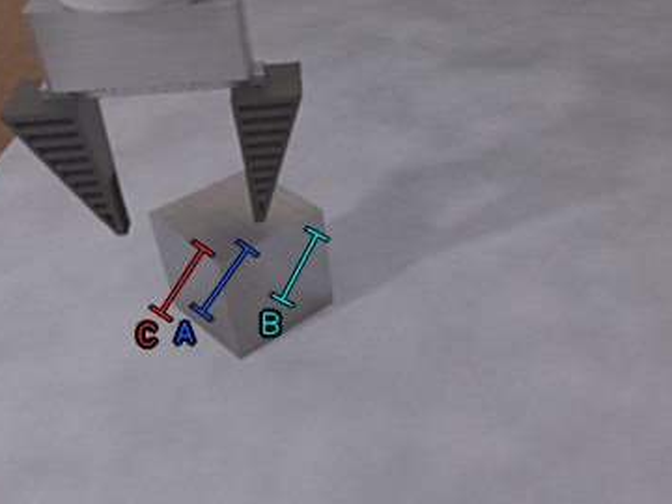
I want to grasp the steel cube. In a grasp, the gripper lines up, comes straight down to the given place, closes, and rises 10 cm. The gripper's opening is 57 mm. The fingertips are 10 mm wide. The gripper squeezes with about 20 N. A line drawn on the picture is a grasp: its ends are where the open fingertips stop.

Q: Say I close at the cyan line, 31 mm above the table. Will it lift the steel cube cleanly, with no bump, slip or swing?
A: No.
